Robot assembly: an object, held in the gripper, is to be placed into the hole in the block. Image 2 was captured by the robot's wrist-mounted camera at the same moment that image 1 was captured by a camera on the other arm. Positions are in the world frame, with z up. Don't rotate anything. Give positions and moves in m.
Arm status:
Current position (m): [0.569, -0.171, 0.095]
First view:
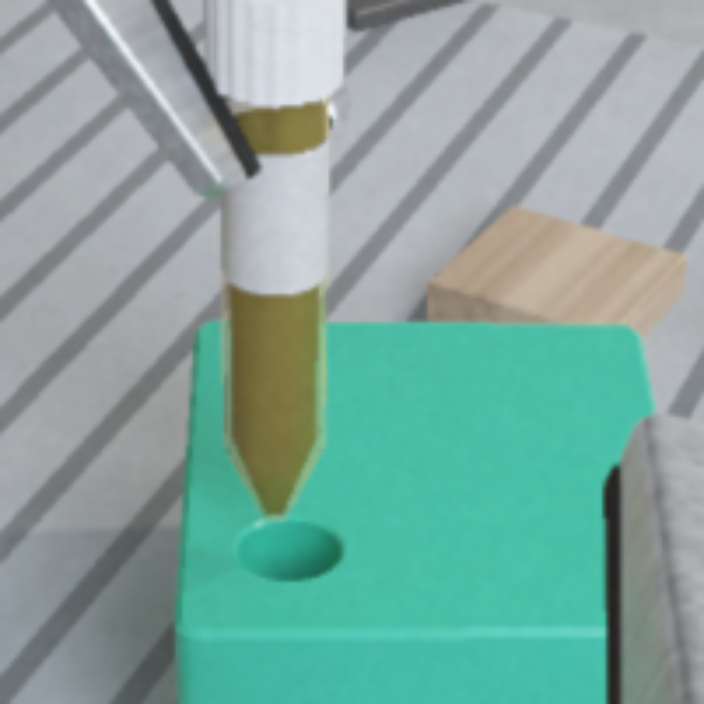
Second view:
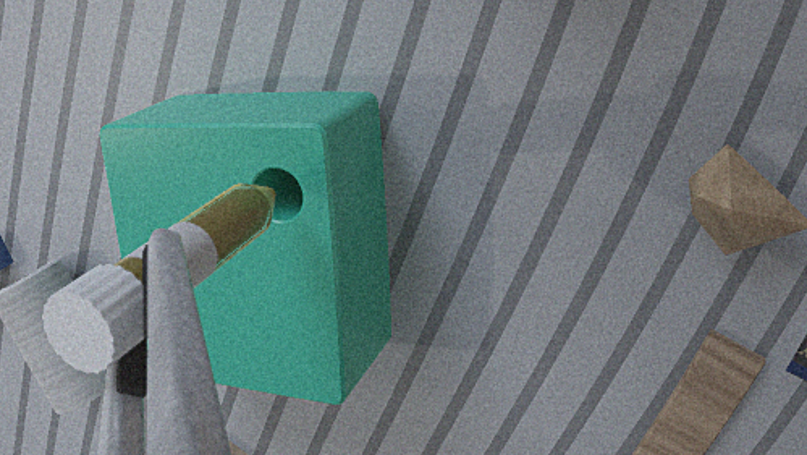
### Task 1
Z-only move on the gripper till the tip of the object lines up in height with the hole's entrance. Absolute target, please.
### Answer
[0.569, -0.171, 0.088]
